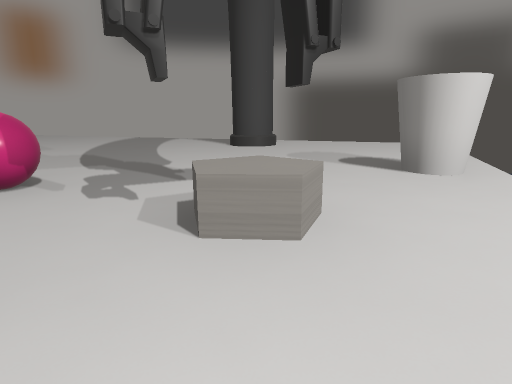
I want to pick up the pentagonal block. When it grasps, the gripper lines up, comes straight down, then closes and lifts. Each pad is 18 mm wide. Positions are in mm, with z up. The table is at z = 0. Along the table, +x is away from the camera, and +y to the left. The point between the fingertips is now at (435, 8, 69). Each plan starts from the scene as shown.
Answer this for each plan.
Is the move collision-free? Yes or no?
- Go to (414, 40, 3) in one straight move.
No
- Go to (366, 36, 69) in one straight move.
Yes
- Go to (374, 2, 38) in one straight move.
Yes
